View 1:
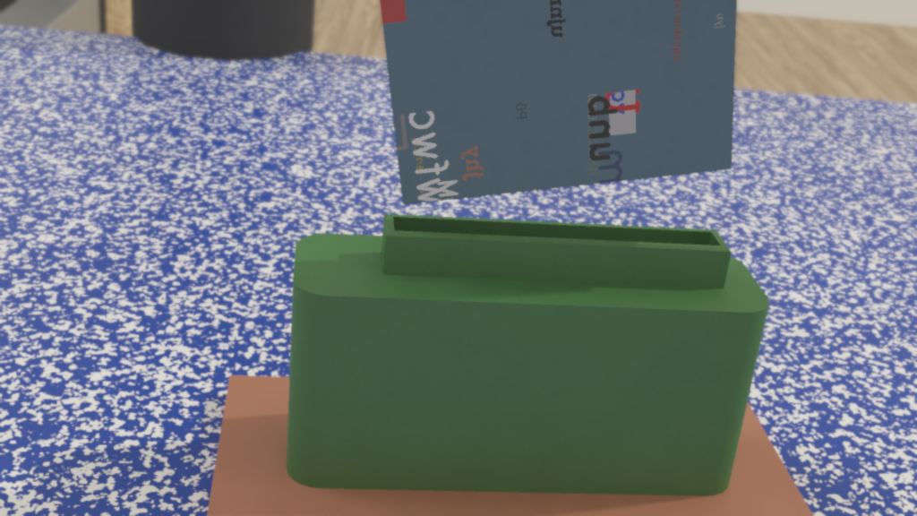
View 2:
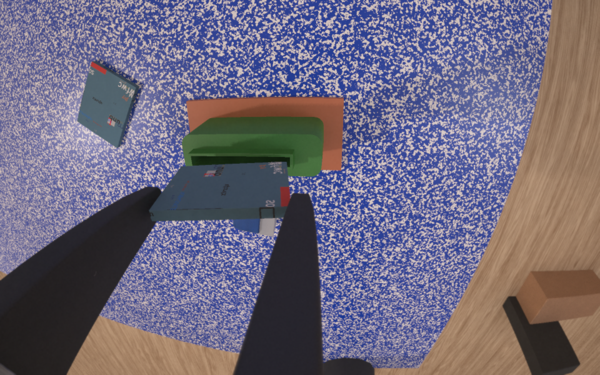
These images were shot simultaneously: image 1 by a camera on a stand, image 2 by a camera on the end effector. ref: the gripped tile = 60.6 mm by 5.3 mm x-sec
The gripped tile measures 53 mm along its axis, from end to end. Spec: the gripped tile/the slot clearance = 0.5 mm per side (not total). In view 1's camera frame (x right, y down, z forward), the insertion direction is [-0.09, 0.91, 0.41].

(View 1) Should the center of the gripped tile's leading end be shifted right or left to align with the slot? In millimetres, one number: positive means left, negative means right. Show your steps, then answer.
Leading end at (565, 181), slot at (557, 231)
Gap along the axis ≈ 10.1 mm
Pushed straight in, it lands at (558, 231)
Its miss has a component of 1.3 px right
Scale that way ≈ 5.34 px/mm
Offset = 1.3 / 5.34 = 0.2 mm
Answer: 0.2
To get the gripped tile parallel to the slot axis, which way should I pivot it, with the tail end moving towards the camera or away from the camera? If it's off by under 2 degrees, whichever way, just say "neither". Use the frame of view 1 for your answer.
Away
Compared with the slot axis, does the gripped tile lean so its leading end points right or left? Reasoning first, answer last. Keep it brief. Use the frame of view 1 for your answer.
Leading end at (565, 181)
30 mm back along its center line: (559, 23)
If it were straight, that would be at (587, 20)
The difference has a component of 27.5 px left
At about 5.78 px/mm, that's 27.5 / 5.78 = 4.8 mm
Its tail end leans asin(4.8 / 30) = 9° that way, so its leading end points right
Answer: Right
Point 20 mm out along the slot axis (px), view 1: (571, 130)
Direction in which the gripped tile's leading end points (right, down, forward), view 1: [0.08, 0.88, 0.47]
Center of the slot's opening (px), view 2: (238, 161)
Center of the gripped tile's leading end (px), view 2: (233, 168)
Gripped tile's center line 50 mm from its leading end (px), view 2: (218, 210)
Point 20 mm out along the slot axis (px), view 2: (228, 175)
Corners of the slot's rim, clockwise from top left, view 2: (190, 156), (289, 157), (290, 167), (192, 165)
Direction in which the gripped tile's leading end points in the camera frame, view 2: [-0.07, -0.41, 0.91]
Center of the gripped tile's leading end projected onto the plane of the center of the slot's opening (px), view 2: (238, 161)
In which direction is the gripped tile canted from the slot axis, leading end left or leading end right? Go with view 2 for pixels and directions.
Left
